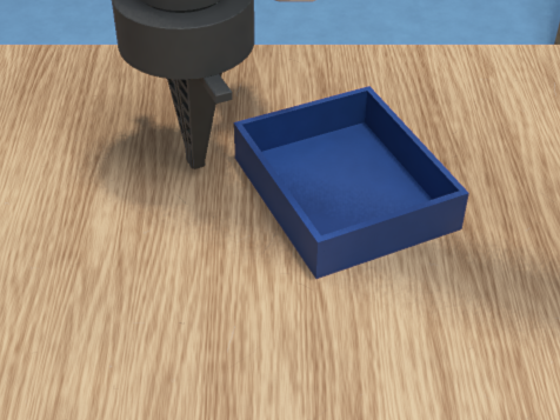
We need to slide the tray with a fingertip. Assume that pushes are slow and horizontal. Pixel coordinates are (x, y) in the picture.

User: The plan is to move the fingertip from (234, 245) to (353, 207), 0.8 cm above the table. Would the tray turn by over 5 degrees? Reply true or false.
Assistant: true

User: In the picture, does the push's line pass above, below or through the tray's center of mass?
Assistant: Below it

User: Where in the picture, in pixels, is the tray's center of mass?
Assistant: (344, 180)
